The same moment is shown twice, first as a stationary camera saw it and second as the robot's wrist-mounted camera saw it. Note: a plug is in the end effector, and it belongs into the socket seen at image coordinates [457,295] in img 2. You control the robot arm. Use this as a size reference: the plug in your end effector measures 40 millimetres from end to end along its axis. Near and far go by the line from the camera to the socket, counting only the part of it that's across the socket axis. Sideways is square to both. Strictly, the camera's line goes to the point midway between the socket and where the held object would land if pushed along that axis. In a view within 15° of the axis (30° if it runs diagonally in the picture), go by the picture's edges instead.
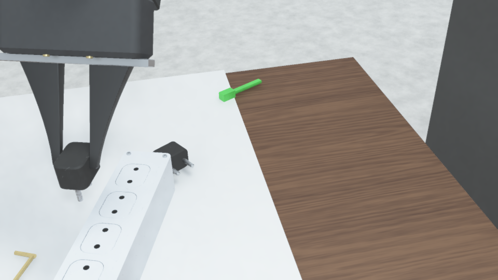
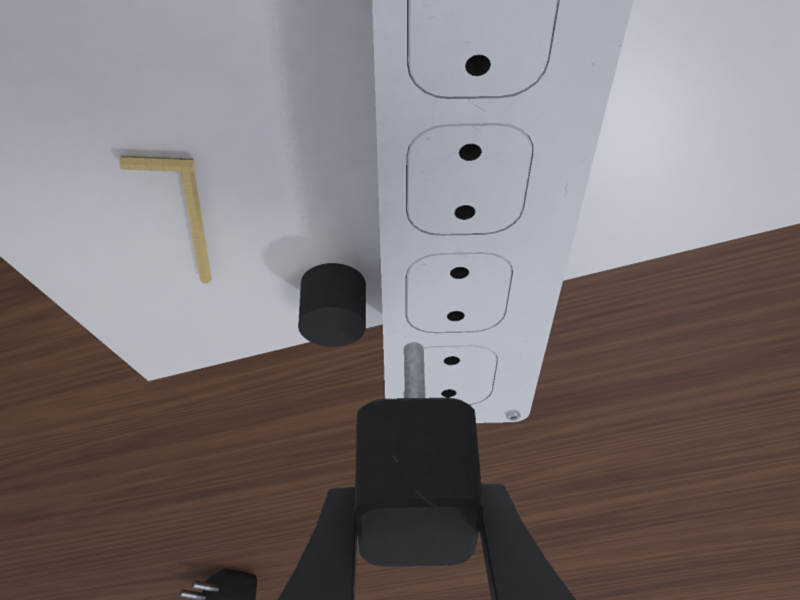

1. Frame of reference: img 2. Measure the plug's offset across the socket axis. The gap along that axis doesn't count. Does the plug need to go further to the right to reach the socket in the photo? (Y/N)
Y

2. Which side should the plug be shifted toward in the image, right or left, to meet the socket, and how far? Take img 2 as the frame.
Right, 12.3 mm

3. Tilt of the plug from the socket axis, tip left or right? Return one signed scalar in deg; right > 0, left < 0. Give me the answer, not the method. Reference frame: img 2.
1

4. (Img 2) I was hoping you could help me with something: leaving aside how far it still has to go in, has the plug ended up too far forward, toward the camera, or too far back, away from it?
forward

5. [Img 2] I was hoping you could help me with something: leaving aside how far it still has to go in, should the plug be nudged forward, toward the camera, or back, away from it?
back

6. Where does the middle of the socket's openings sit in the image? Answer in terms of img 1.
(101, 238)

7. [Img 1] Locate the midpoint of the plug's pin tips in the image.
(85, 192)

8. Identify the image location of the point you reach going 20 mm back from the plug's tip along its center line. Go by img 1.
(79, 173)

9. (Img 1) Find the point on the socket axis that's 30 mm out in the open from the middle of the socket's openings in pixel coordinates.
(94, 211)

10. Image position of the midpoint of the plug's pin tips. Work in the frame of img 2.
(413, 369)

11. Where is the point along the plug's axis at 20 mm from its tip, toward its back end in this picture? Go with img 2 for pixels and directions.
(415, 448)

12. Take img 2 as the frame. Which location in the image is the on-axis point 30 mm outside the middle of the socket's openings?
(466, 390)

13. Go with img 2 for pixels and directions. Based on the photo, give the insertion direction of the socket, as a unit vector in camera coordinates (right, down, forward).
[-0.03, -0.79, 0.61]

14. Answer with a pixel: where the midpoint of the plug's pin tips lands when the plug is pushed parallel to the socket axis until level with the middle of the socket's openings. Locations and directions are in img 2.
(408, 256)

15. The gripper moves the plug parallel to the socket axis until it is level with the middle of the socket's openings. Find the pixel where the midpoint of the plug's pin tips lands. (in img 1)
(93, 222)
